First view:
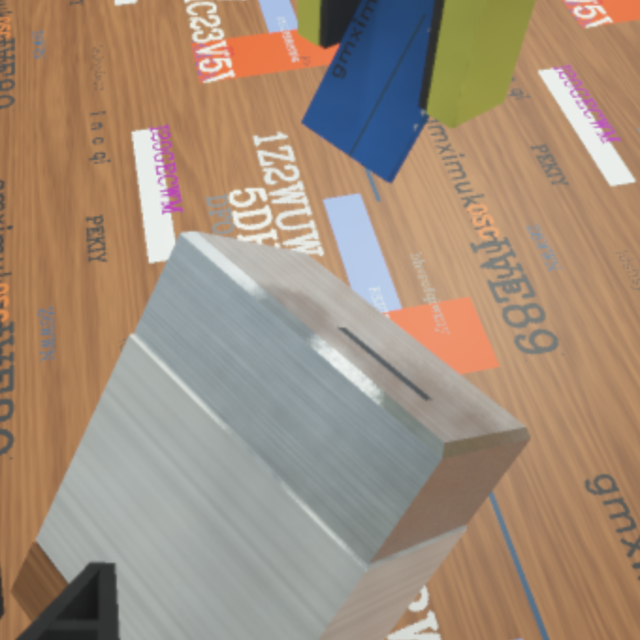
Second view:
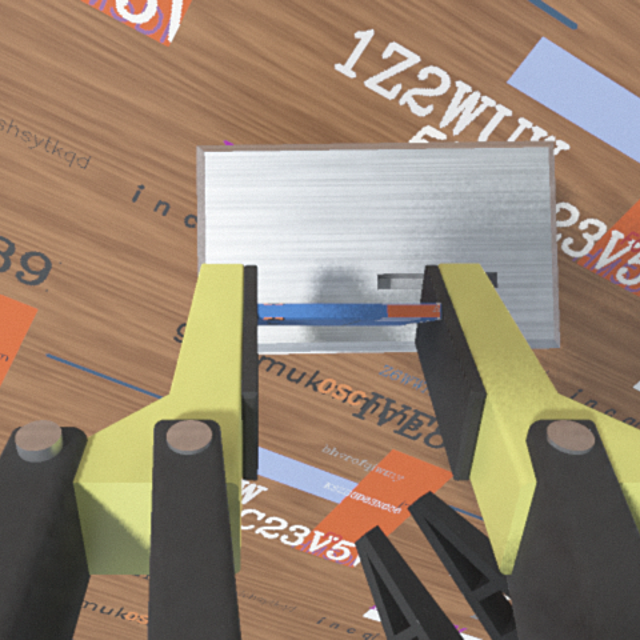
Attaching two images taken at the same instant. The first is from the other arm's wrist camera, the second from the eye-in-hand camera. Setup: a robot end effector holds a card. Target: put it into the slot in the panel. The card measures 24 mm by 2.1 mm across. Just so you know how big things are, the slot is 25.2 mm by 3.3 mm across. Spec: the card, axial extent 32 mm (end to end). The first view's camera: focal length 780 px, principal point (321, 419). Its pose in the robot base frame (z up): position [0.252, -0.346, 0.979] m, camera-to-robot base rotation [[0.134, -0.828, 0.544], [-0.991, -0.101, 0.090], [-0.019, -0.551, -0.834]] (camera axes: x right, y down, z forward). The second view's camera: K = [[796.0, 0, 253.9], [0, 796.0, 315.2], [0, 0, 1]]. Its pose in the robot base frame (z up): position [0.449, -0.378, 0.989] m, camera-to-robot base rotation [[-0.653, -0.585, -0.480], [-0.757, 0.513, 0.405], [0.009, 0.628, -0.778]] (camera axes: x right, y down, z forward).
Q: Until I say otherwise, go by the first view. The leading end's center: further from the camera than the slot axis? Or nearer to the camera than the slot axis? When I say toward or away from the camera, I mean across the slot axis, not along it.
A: Further
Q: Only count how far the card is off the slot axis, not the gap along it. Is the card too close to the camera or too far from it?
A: Too far
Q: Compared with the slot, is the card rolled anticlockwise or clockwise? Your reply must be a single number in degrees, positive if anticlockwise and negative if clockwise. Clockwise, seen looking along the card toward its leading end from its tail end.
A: -0.8
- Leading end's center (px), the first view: (344, 152)
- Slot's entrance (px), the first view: (383, 362)
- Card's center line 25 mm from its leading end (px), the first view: (413, 23)
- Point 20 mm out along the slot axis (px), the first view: (436, 277)
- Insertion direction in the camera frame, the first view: [-0.48, 0.79, 0.39]
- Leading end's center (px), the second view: (327, 320)
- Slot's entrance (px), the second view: (437, 280)
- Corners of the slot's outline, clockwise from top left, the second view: (376, 273), (497, 272), (497, 288), (377, 289)
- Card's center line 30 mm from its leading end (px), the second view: (348, 311)
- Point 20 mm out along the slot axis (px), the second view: (462, 271)
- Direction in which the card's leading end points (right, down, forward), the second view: [0.00, 0.04, 1.00]
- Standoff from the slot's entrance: 30.4 mm
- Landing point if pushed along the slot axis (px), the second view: (314, 325)
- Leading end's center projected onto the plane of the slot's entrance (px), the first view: (272, 289)
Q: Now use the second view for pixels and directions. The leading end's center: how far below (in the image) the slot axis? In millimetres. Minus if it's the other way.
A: 9.4
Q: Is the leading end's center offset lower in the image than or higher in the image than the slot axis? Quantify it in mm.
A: Lower, 9.4 mm
